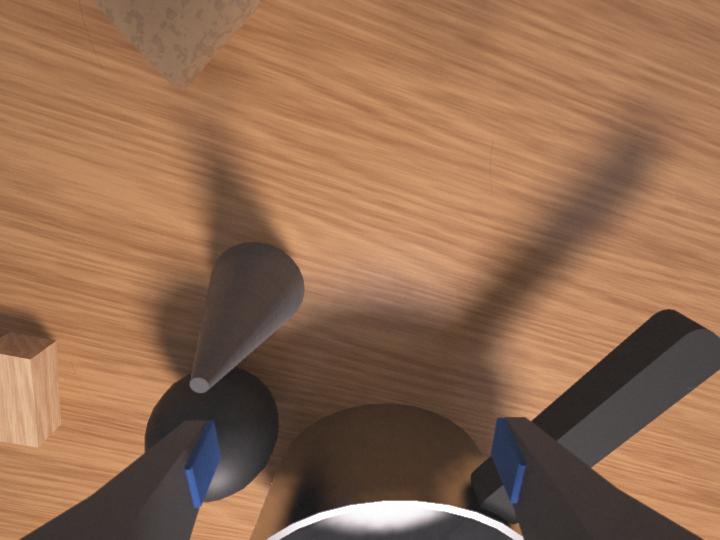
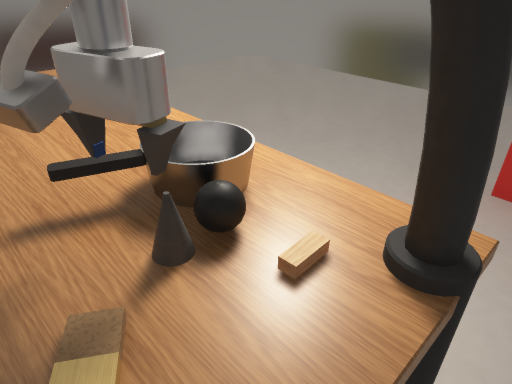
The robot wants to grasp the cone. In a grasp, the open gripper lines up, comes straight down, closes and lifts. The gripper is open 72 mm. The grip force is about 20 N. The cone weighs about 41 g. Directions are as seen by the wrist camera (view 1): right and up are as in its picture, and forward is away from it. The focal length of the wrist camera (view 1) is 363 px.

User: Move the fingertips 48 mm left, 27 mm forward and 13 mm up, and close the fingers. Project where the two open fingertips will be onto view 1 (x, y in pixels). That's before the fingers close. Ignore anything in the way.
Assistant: (107, 361) and (321, 359)

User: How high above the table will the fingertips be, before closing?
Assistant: 60 mm

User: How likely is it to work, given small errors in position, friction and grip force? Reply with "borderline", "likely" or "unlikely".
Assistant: likely

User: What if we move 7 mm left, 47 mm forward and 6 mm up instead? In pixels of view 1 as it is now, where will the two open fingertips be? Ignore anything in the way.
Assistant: (247, 367) and (431, 365)

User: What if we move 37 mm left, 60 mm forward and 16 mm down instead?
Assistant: (185, 411) and (355, 410)

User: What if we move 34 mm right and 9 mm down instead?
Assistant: (347, 471) and (621, 468)

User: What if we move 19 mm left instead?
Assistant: (145, 438) and (421, 435)

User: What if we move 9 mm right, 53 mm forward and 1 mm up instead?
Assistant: (291, 375) and (467, 374)

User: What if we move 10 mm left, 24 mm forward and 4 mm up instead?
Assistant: (217, 391) and (437, 389)
